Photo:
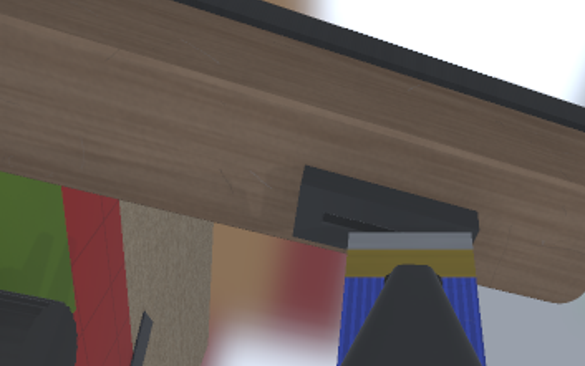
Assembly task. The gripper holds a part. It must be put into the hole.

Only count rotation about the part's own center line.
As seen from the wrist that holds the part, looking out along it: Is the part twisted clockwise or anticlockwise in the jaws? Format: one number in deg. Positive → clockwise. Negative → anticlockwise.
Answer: 0
